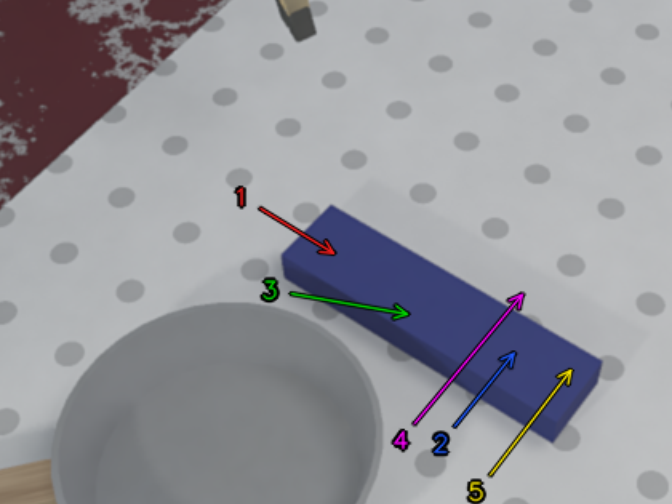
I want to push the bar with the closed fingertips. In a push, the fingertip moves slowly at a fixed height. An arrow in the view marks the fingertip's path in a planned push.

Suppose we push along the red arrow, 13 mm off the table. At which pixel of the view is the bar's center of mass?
(436, 317)

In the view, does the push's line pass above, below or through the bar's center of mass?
Through it

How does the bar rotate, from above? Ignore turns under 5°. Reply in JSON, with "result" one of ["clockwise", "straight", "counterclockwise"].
{"result": "straight"}
